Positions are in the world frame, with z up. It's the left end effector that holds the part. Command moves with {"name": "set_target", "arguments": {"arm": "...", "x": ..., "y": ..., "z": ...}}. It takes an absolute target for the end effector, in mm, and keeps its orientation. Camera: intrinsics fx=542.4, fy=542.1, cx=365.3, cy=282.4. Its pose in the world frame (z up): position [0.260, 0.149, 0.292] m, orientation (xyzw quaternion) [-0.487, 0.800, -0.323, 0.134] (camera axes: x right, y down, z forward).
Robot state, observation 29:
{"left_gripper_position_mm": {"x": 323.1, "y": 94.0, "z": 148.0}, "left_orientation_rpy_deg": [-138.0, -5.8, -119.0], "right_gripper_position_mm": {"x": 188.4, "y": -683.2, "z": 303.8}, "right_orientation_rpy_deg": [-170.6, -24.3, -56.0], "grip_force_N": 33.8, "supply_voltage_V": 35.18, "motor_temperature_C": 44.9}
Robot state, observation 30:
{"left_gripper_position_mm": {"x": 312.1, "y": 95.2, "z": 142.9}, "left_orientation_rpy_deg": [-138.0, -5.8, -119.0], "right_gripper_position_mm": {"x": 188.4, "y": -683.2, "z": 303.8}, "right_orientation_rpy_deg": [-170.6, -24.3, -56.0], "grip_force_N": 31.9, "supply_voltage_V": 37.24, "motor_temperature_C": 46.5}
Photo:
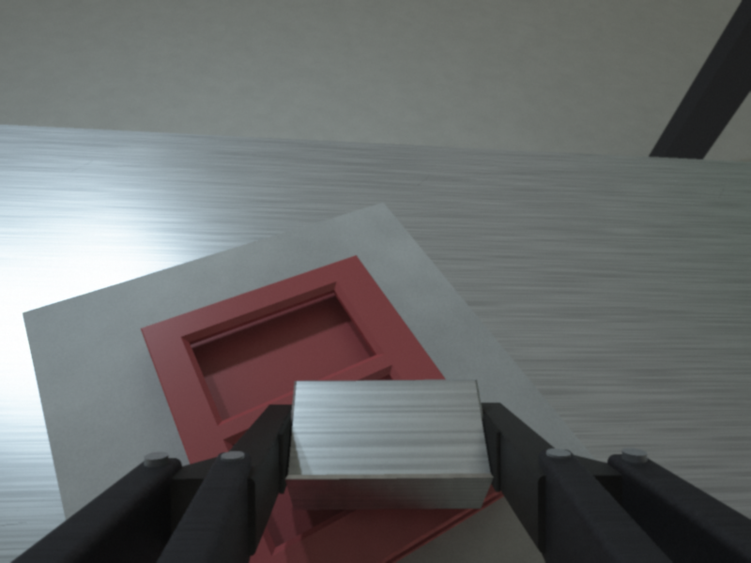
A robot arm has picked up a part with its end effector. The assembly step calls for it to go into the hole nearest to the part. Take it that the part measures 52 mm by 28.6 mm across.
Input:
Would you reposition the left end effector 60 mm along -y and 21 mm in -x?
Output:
{"name": "set_target", "arguments": {"arm": "left", "x": 291.1, "y": 35.2, "z": 142.9}}

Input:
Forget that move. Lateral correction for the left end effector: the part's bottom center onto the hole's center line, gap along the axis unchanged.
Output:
{"name": "set_target", "arguments": {"arm": "left", "x": 323.0, "y": 104.7, "z": 142.9}}

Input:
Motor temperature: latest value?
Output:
46.5 C
